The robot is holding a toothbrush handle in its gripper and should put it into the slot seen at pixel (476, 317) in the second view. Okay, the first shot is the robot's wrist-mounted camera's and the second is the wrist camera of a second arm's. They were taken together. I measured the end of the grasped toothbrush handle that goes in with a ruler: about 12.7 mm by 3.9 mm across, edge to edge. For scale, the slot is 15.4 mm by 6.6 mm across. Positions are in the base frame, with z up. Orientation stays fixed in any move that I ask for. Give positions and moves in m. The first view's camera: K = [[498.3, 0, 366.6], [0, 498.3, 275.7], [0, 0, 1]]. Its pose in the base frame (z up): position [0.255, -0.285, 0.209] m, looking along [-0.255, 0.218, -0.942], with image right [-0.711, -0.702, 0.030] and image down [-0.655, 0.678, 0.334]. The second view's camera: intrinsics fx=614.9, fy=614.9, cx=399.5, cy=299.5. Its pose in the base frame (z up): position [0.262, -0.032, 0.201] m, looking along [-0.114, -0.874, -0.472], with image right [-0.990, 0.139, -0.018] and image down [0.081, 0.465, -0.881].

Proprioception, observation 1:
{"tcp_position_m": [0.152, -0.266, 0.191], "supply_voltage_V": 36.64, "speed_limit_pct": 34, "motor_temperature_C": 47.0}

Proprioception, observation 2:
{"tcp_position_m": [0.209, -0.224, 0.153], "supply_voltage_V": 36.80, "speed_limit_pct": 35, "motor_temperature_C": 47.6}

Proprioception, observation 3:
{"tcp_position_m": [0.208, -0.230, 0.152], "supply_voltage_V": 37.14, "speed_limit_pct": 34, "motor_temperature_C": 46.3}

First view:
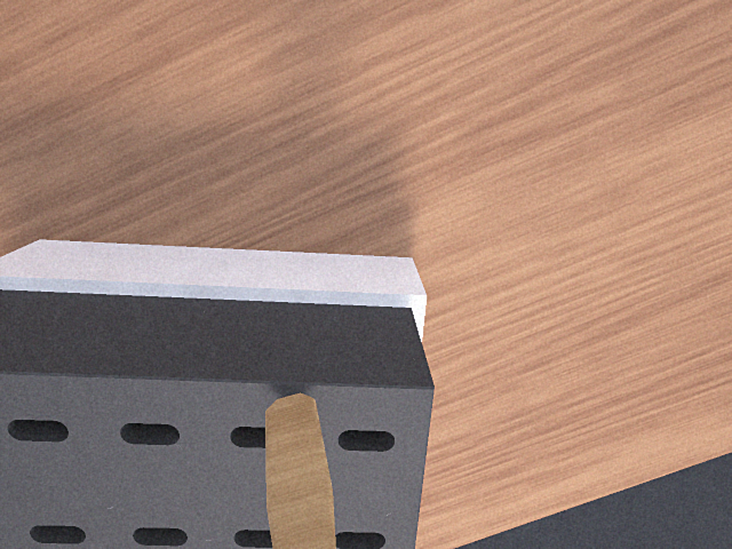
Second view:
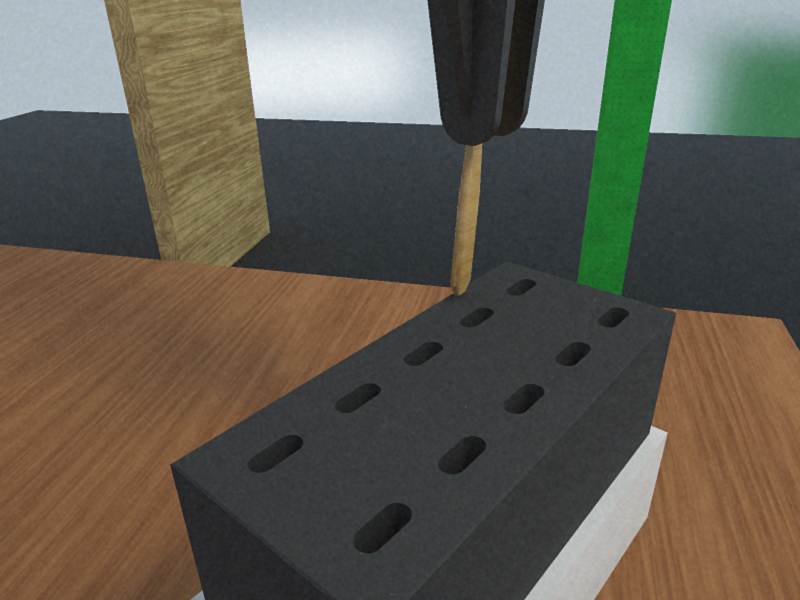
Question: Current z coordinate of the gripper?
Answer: 0.152 m
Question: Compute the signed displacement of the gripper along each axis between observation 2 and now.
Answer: [-0.001, -0.006, -0.001]
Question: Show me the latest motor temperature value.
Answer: 46.3 C
